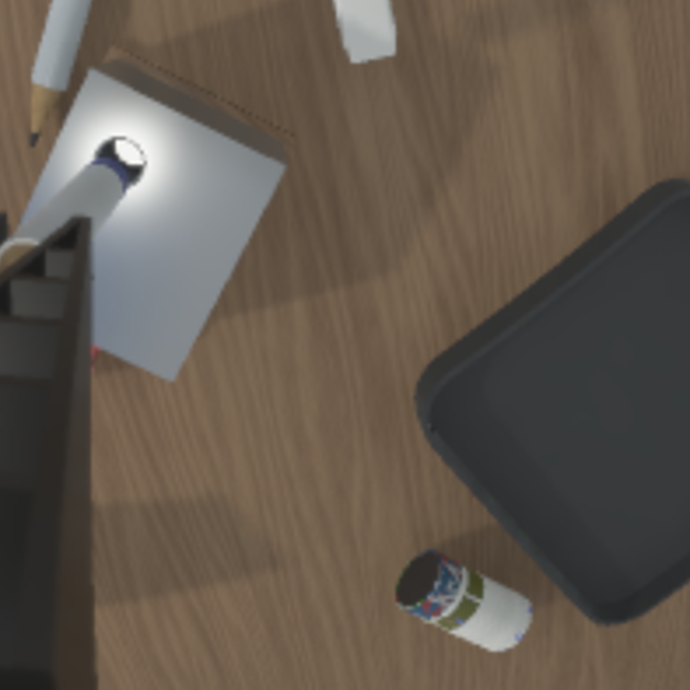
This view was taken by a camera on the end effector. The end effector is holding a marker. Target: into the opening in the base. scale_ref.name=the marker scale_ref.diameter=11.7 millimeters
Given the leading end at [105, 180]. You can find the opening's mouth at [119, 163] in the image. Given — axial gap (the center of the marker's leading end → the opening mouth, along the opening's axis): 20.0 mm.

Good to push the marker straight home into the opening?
Yes. It's lined up and straight, so guide it straight in.

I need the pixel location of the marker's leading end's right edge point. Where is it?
[125, 180]

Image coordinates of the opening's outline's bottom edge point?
[120, 185]

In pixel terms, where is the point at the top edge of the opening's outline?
[118, 140]

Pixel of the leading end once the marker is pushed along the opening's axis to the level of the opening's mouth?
[120, 164]

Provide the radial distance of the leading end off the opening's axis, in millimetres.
0.3 mm
